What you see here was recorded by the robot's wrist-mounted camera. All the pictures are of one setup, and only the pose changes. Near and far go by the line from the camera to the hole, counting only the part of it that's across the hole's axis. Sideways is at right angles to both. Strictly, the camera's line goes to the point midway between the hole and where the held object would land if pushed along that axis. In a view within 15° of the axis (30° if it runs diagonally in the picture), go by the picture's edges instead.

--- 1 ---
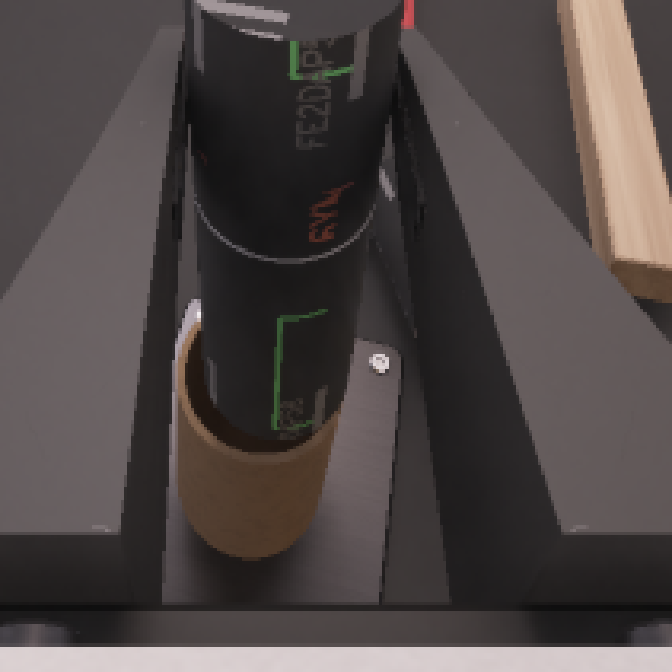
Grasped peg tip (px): (276, 362)
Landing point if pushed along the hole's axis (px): (275, 365)

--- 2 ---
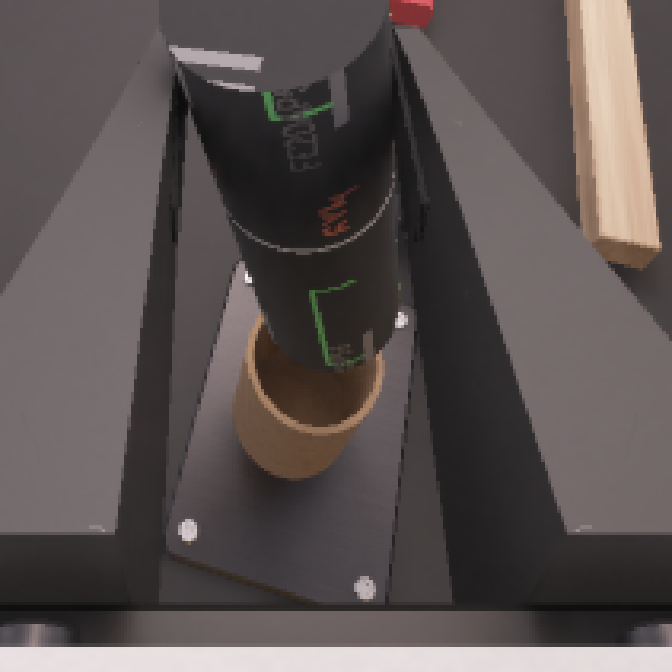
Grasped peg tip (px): (329, 298)
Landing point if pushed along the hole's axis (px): (305, 357)

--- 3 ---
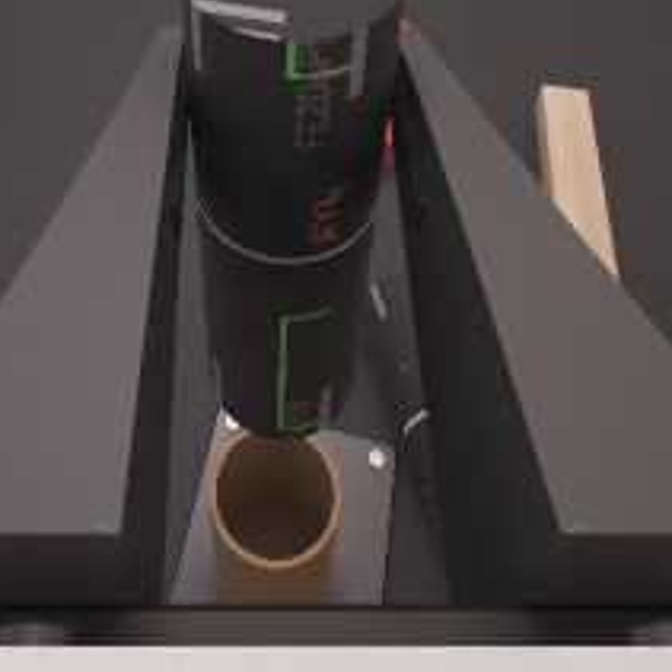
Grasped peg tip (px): (281, 362)
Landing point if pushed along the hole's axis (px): (275, 513)

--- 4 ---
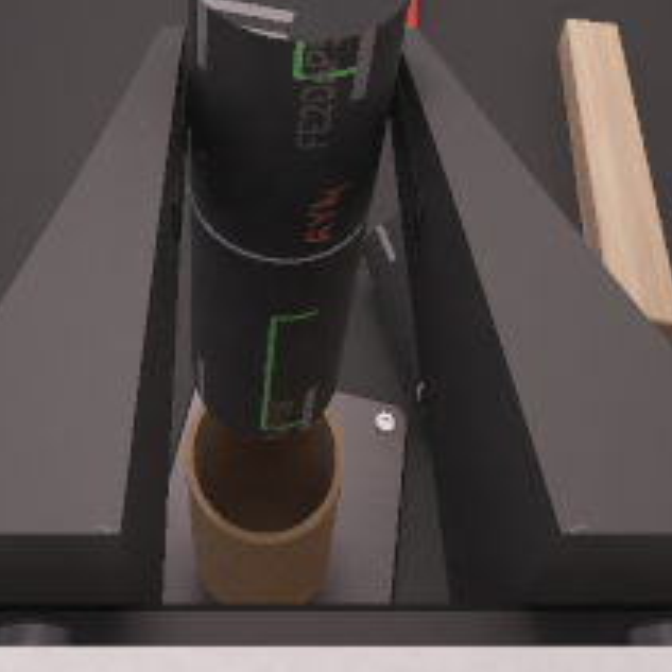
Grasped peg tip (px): (264, 362)
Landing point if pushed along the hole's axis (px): (262, 421)

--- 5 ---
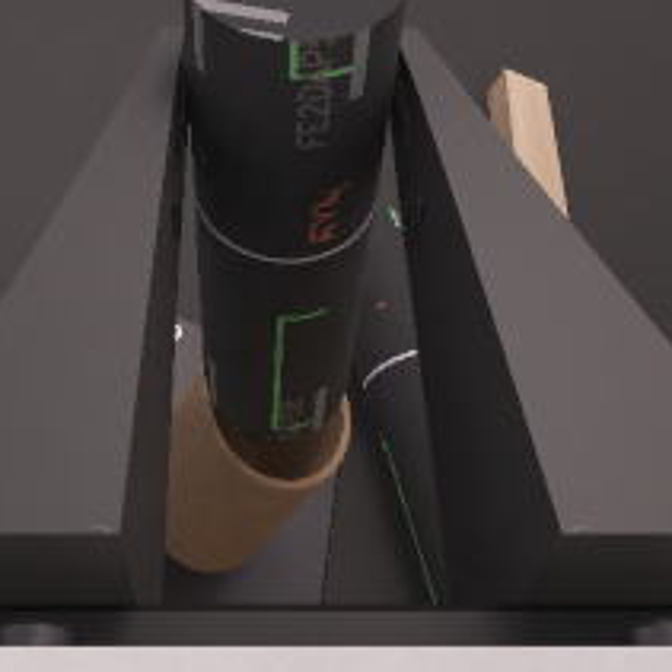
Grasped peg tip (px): (276, 362)
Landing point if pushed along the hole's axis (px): (248, 399)

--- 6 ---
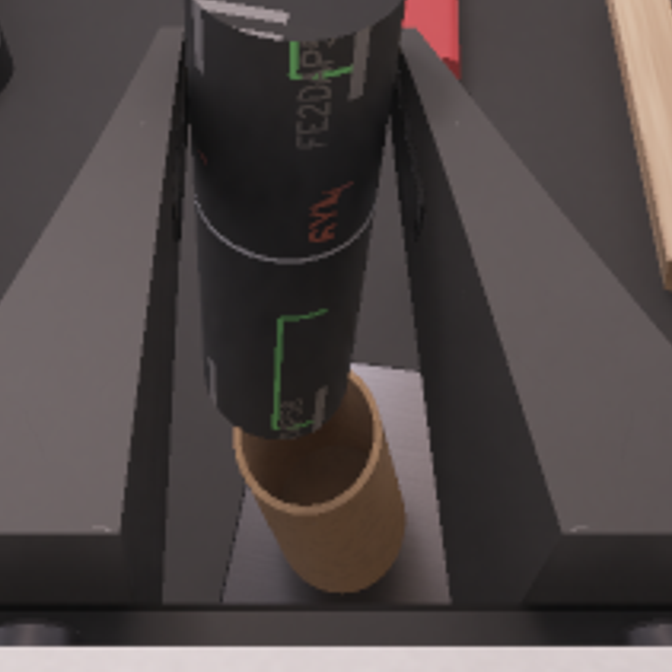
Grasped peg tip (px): (276, 362)
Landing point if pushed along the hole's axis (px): (307, 440)

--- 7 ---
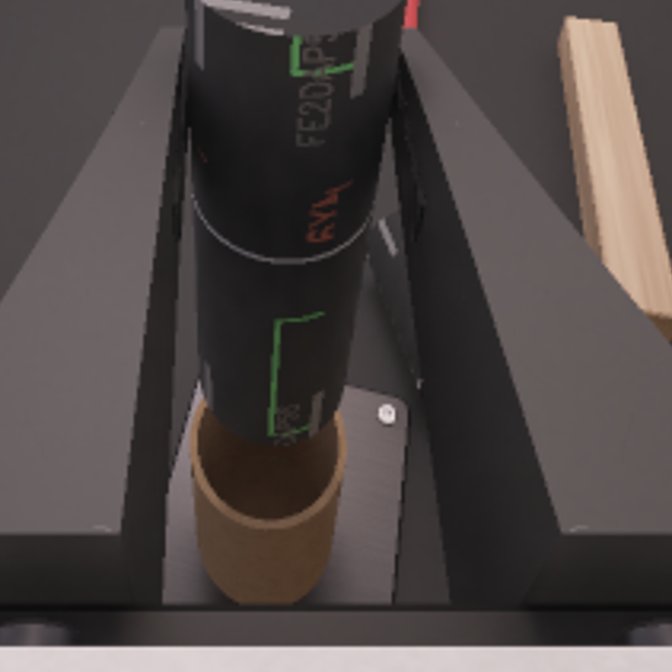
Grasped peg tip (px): (272, 368)
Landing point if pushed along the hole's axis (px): (269, 427)

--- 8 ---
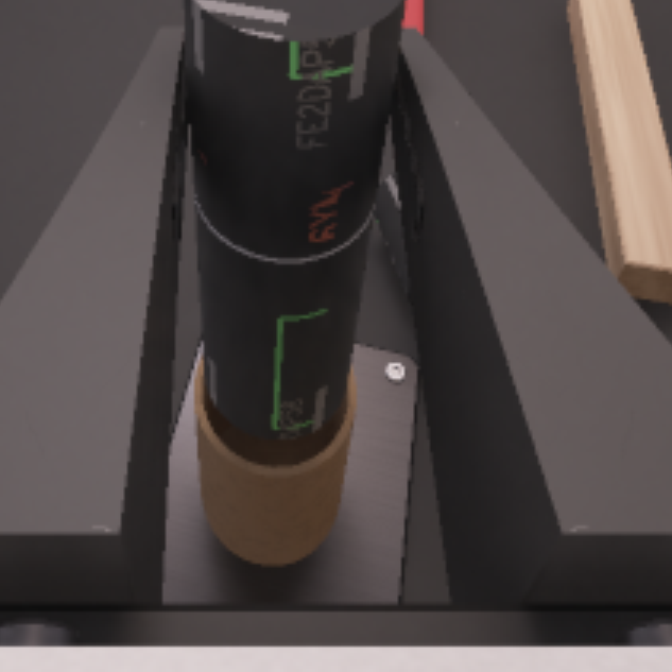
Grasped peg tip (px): (276, 362)
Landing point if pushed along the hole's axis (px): (275, 386)
